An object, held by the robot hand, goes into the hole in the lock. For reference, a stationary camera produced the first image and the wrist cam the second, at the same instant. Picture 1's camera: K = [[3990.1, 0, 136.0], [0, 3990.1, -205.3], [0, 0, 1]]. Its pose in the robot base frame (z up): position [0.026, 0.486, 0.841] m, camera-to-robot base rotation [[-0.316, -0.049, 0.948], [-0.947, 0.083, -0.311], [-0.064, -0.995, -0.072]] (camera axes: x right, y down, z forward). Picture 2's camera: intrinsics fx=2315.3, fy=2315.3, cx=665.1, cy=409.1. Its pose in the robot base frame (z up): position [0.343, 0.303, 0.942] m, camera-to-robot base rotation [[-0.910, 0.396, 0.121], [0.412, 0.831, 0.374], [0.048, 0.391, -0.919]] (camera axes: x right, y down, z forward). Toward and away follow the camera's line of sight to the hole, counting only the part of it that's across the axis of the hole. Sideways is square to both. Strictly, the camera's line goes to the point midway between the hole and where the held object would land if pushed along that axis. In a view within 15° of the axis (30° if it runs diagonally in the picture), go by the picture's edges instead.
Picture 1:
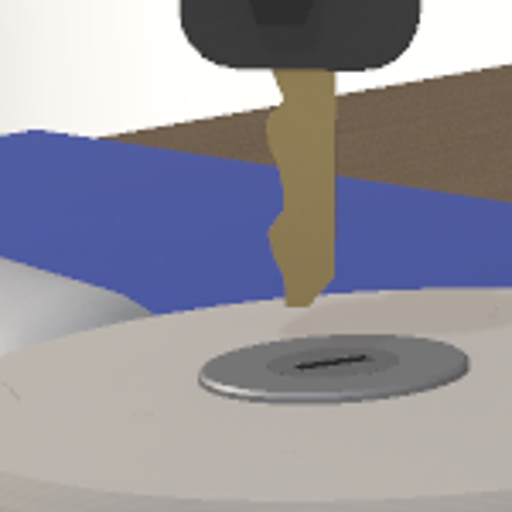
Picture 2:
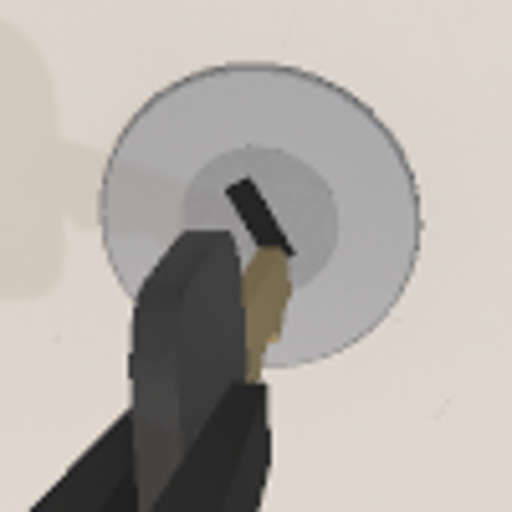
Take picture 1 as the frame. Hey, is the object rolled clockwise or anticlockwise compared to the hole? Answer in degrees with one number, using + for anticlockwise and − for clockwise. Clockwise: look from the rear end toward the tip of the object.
-26
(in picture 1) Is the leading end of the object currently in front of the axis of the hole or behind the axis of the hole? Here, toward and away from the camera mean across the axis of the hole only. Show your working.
Picture 1: tip at [297, 305], hole at [333, 362]
Picture 2: tip at [278, 281], hole at [260, 222]
Let g be the gap along the axis, d the offset away from picture 1's camera, and s the offset to the right in picture 1
s ≈ -3.2 mm
In picture 1 it looks 5.8 mm out along the axis: 0.98 g + 0.21 d = 5.8
In picture 2 it looks 3.0 mm across the axis (right is positive): -0.9 d - 0.44 s = 3.0
Solving: g = 6.3 mm, d = -1.8 mm
Final answer: In front
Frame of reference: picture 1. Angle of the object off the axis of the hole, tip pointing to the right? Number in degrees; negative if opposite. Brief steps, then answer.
Tip at [297, 305]
20 mm back along its center line: [299, 102]
If it were straight, that would be at [285, 104]
The difference has a component of 14.2 px to the right
At about 10.2 px/mm, that's 14.2 / 10.2 = 1.4 mm
Its rear end leans asin(1.4 / 20) = 4° that way, so its tip points to the left
Final answer: -4
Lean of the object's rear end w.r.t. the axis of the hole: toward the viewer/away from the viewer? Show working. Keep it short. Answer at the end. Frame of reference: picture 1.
If it were straight, the object would be seen about 78° from end-on
It's seen about 81° from end-on
Its rear end leans 81 - 78 = 3° away from the viewer, so its tip points toward the viewer
Final answer: Away
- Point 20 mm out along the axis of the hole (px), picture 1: [321, 162]
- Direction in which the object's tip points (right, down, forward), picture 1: [-0.01, 1.00, 0.03]
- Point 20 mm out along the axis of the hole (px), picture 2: [230, 305]
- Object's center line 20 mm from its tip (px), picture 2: [235, 356]
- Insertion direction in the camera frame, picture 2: [-0.05, -0.39, 0.92]
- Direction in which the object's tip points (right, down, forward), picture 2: [0.00, -0.33, 0.94]
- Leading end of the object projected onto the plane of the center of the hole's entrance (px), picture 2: [286, 256]
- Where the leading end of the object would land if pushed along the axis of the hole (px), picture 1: [301, 368]
